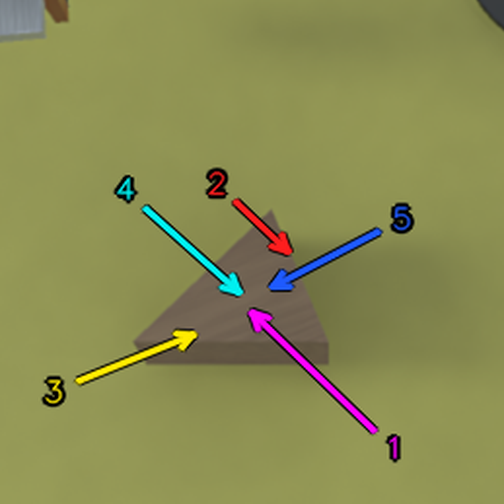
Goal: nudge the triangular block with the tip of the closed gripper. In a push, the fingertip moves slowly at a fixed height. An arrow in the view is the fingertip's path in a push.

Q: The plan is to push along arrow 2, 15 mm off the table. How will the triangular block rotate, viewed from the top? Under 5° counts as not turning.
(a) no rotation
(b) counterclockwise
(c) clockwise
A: c
